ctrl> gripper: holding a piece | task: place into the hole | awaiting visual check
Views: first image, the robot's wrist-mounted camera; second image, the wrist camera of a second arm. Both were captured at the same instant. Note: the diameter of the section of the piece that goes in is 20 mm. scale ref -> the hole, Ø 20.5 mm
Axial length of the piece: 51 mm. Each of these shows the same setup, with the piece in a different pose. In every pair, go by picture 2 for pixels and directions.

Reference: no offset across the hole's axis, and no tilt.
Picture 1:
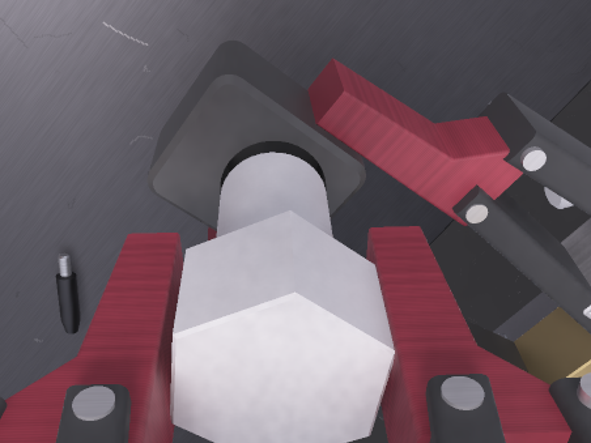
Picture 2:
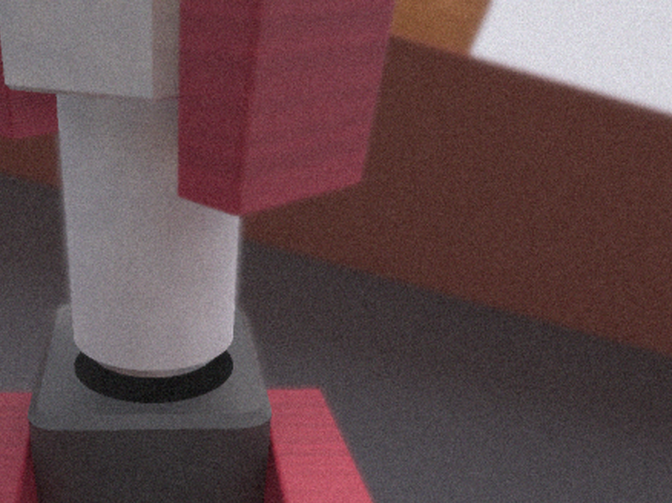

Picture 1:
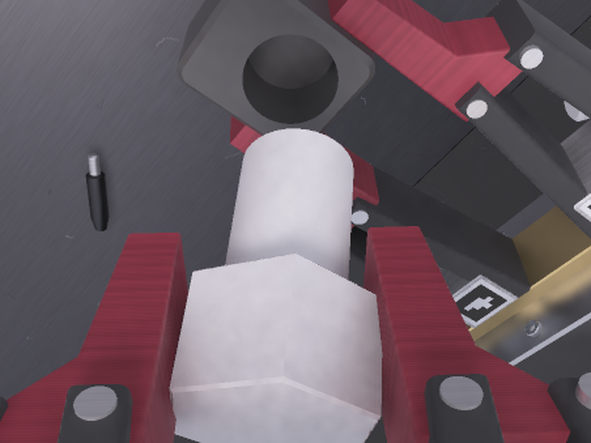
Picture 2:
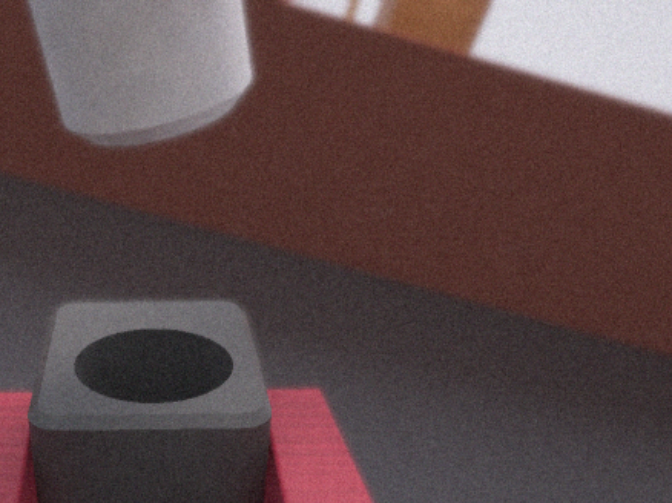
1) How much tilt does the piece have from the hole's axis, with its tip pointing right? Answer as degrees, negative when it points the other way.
+12

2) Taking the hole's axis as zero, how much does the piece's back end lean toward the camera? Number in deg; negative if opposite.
+4

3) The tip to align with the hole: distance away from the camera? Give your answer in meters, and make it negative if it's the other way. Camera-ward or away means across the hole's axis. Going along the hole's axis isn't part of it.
+0.002

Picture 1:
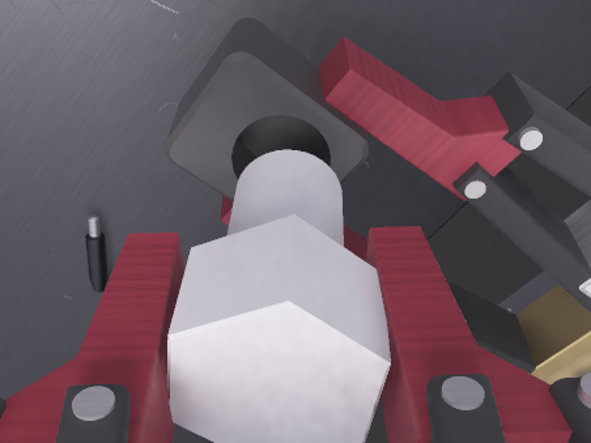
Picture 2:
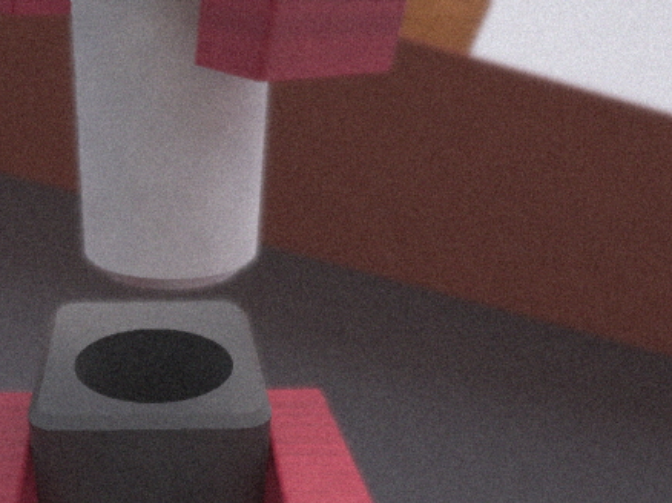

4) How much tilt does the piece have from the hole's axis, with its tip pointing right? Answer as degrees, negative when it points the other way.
0

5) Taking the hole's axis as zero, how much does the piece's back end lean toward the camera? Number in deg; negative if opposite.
-1

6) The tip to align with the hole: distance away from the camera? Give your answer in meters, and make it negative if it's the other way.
+0.001

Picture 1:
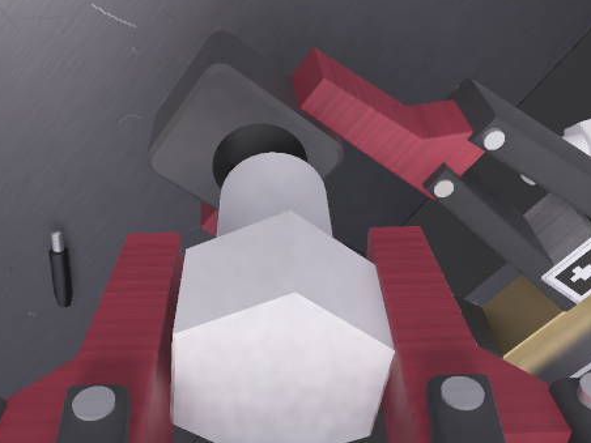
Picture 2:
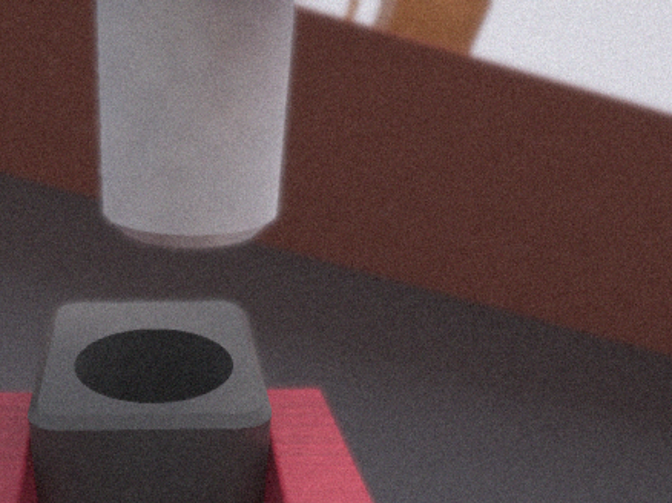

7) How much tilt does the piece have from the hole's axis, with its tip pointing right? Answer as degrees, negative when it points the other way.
-1

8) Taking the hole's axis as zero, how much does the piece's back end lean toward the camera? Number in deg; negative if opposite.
-2

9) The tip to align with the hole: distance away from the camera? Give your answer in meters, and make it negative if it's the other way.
-0.001
